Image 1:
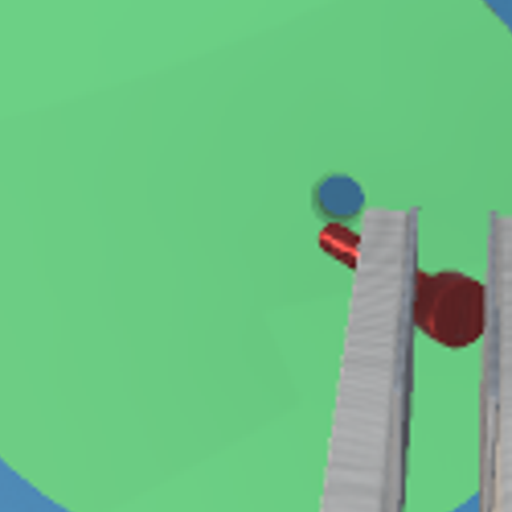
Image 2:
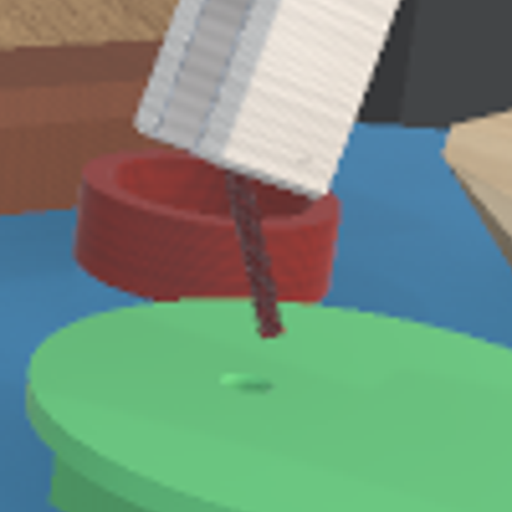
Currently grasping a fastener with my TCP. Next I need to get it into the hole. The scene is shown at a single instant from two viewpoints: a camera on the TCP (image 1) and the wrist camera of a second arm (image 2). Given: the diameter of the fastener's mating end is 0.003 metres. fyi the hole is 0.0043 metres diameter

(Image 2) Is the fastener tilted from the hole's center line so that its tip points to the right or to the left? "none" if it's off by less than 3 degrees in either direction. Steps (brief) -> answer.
Tip at (272, 336)
10 mm back along its center line: (252, 241)
If it were straight, that would be at (286, 243)
The difference has a component of 34.5 px to the left
At about 9.8 px/mm, that's 34.5 / 9.8 = 3.5 mm
Its tail end leans asin(3.5 / 10) = 20° that way, so its tip points to the right
Final answer: Right

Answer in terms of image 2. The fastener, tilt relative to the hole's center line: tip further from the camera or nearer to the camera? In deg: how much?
Nearer, 24 degrees

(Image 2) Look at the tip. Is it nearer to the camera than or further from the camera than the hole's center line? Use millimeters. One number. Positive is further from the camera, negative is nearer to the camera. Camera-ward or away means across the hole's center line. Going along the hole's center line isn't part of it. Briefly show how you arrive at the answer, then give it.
Image 2: tip at (272, 336), hole at (246, 382)
Image 1: tip at (332, 237), hole at (340, 199)
Let g be the gap along the axis, d the offset away from image 2's camera, and s the offset to the right in image 2
s ≈ 1.9 mm
In image 2 it looks 5.1 mm out along the axis: 0.94 g + 0.33 d = 5.1
In image 1 it looks 0.6 mm across the axis (right is positive): 0.88 d - 0.48 s = 0.6
Solving: g = 4.8 mm, d = 1.7 mm
Final answer: +1.7
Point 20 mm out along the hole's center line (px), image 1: (319, 253)
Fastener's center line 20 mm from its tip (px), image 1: (446, 305)
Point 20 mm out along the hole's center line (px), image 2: (274, 195)
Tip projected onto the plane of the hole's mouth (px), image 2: (265, 380)
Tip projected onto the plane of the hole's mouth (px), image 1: (336, 225)

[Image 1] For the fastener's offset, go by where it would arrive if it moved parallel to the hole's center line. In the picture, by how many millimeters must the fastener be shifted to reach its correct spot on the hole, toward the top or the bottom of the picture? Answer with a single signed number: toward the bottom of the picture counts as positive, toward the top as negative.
-2.5 mm

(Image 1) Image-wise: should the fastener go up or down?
Up

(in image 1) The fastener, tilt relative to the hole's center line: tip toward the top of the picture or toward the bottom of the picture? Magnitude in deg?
Up, 3 degrees
